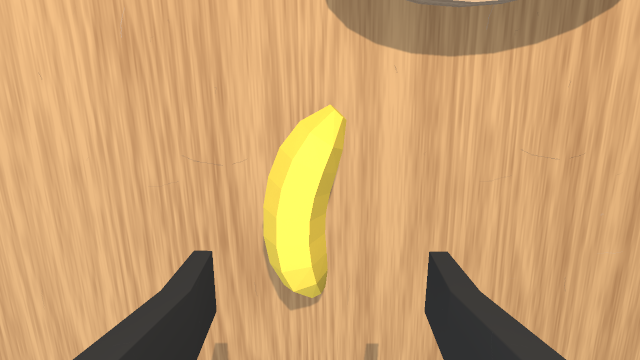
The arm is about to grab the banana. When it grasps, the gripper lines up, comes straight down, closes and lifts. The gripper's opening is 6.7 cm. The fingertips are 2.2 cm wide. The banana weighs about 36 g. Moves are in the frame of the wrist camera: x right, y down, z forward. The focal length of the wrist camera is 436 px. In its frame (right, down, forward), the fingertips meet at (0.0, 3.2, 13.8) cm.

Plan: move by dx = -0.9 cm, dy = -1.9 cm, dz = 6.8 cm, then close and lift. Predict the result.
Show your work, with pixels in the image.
Open fingertips: (229, 208) and (371, 208)
Their height above the table: 0.6 cm
Way in: clear.
The fingers overlap it by 1.9 cm from their tips.
Width at the pads: 2.9 cm
Once gripped, the pads press on it about 5° from head-on.
Weight: about 36 g
Center of mass: (301, 209), 0.4 cm horizontally from the middle of where it's gripped
The pads can hold that.
Answer: It's held firmly, and lifts cleanly.

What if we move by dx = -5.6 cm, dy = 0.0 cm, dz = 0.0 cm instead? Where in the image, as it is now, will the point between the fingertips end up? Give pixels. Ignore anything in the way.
(143, 282)

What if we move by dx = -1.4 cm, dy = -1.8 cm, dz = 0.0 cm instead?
(275, 224)
